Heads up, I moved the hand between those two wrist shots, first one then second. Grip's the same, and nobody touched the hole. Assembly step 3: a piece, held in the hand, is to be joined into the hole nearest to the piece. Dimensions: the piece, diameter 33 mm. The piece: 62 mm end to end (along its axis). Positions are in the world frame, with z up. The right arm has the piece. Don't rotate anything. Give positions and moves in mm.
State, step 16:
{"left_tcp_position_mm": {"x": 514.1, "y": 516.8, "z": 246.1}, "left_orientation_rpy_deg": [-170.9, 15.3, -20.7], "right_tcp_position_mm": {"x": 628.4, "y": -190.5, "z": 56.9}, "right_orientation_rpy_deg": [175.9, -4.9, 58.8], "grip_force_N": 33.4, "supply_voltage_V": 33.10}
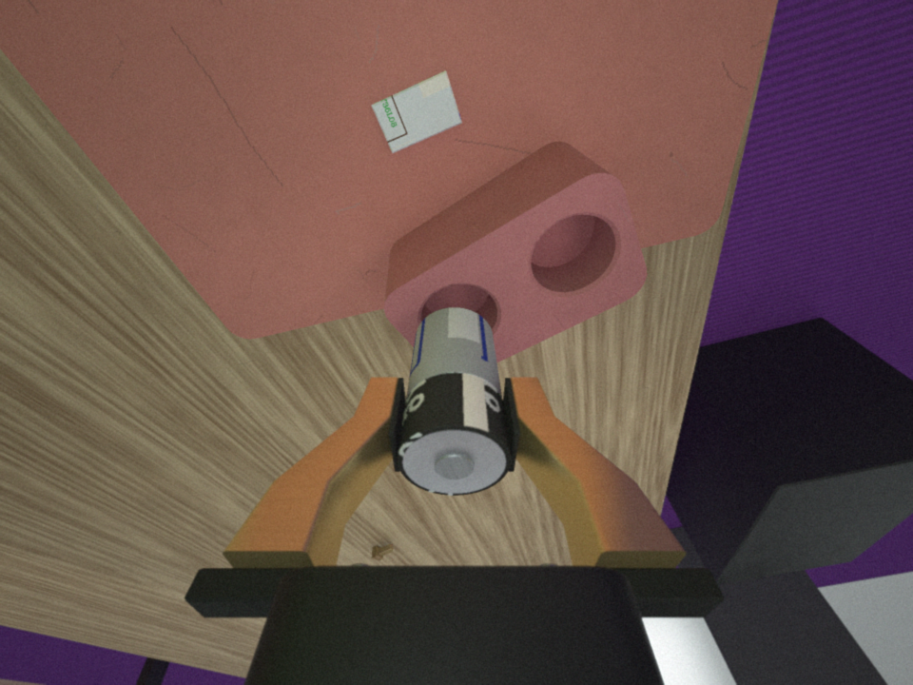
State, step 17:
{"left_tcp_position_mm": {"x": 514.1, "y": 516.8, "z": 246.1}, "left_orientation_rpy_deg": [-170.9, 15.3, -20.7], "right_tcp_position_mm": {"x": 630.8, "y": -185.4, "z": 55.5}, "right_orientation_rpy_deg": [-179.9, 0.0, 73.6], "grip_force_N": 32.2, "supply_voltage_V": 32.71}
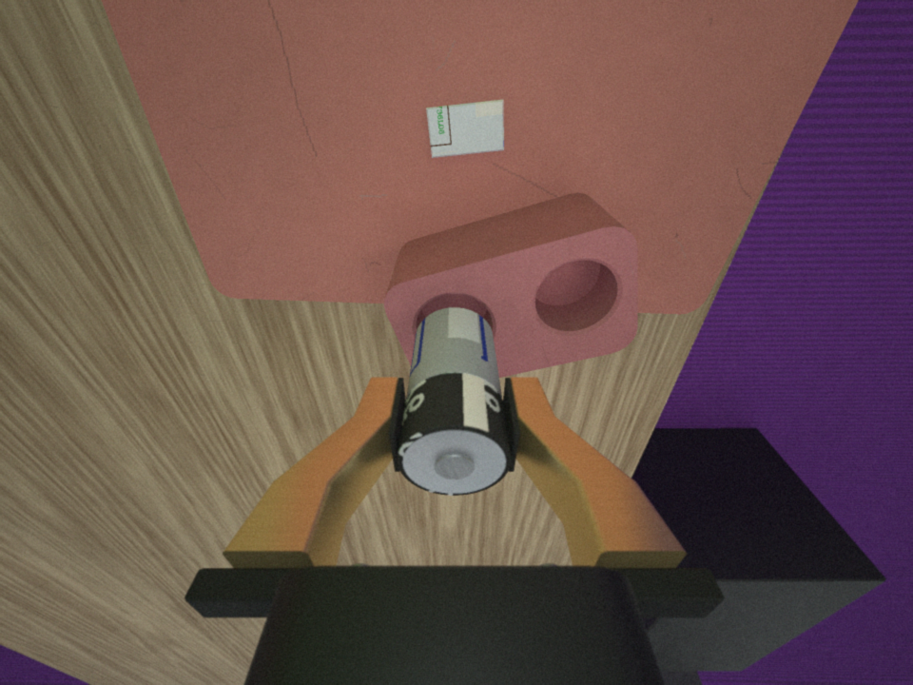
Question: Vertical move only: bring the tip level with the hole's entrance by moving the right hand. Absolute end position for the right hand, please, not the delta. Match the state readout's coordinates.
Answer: {"x": 630.8, "y": -185.4, "z": 47.7}
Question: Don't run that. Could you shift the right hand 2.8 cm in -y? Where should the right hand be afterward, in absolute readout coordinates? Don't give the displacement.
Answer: {"x": 630.8, "y": -213.4, "z": 55.5}
